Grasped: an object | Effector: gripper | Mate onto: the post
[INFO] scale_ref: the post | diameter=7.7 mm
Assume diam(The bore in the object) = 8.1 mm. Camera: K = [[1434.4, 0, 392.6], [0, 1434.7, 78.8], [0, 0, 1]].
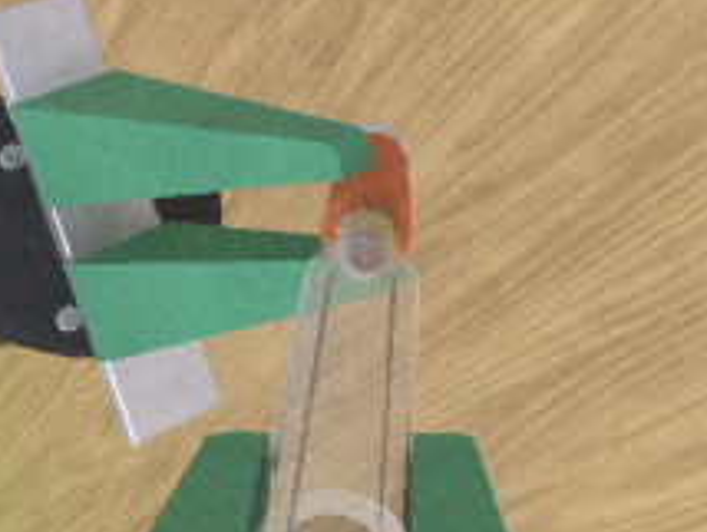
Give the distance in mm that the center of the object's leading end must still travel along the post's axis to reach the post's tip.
Hard to tell when looking along the axis: probably 3 to 21 mm. A look from the side would settle it.
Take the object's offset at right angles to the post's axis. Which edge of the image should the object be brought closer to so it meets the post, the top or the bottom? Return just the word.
top
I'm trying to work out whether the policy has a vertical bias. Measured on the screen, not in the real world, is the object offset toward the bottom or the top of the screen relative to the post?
Bottom
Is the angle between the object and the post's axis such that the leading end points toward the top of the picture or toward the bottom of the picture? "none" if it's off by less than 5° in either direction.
up
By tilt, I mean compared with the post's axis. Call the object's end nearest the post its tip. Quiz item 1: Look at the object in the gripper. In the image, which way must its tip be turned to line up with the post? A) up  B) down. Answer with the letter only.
B
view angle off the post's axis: 13°
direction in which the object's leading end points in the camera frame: [0.03, -0.35, 0.93]
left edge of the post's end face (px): [338, 256]
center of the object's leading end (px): [361, 287]
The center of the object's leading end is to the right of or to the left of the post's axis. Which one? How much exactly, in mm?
0 mm
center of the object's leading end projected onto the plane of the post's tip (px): [363, 267]
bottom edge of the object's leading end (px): [362, 338]
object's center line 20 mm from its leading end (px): [350, 385]
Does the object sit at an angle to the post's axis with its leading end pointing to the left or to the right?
right
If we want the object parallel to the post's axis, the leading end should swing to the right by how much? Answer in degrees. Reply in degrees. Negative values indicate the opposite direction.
-2
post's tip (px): [363, 256]
